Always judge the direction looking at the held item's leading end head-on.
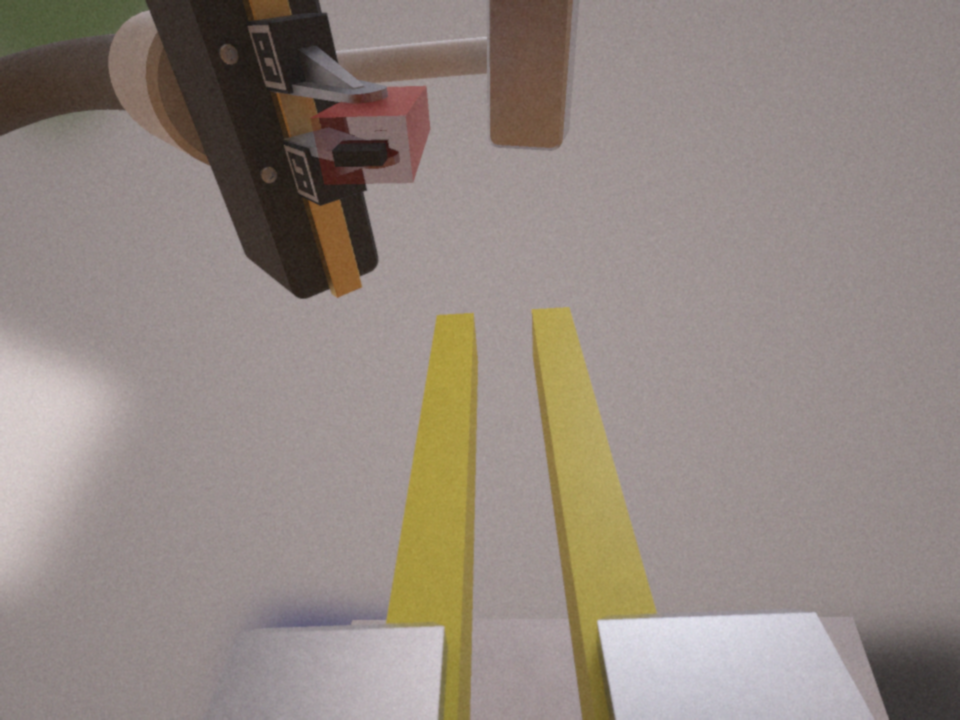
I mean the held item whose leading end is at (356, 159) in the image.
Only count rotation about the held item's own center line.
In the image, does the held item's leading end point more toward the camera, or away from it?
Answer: toward

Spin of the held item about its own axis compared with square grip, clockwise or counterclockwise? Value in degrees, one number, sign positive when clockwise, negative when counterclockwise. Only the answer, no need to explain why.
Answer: 3
